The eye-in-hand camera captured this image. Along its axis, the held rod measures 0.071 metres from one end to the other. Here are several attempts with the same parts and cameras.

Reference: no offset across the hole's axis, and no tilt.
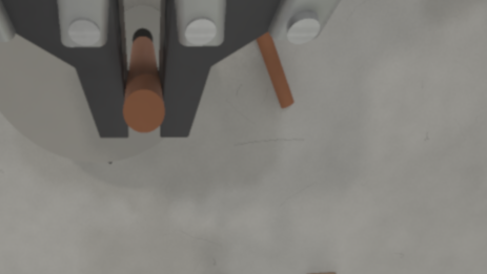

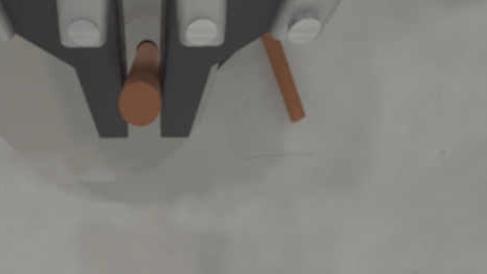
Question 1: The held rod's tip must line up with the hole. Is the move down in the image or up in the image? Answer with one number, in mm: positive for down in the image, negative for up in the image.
0
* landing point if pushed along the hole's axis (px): [147, 52]
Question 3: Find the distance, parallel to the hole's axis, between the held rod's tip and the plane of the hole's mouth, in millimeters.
Hard to tell when looking along the axis: roughly 0 to 16 mm. A side view would help.

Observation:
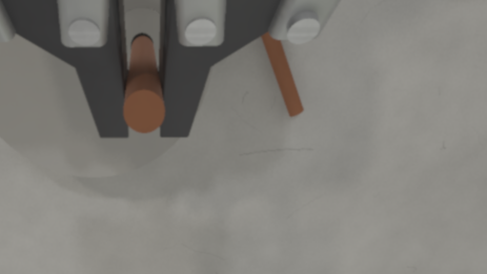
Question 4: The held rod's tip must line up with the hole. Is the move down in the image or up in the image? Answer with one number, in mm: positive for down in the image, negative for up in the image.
0
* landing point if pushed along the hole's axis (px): [142, 46]
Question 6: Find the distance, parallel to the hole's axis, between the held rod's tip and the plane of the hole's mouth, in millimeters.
Hard to tell when looking along the axis: roughly 0 to 15 mm. A side view would help.

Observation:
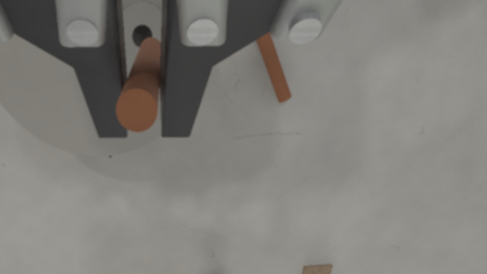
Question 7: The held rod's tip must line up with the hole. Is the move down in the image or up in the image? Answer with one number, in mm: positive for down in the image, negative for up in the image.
0
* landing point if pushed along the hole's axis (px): [149, 37]
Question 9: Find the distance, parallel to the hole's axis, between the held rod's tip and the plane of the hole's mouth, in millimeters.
Hard to tell when looking along the axis: roughly 19 to 37 mm. A side view would help.

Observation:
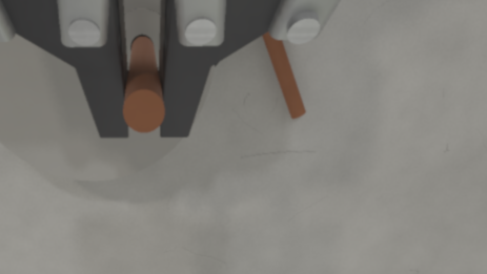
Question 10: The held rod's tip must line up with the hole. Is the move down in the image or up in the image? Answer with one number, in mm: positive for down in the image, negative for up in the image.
0
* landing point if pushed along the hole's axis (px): [142, 47]
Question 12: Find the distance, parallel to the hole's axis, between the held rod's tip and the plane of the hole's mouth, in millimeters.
Hard to tell when looking along the axis: roughly 0 to 12 mm. A side view would help.

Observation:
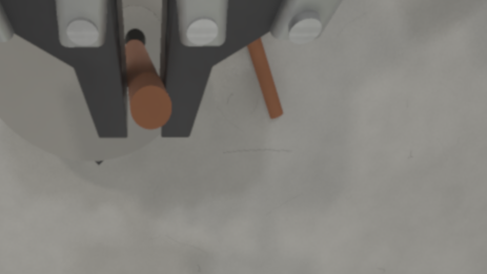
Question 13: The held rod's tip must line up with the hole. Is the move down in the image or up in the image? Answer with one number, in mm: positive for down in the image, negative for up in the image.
-1
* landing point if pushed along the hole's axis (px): [135, 44]
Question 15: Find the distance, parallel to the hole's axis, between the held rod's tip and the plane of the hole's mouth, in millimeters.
Hard to tell when looking along the axis: roughly 14 to 32 mm. A side view would help.
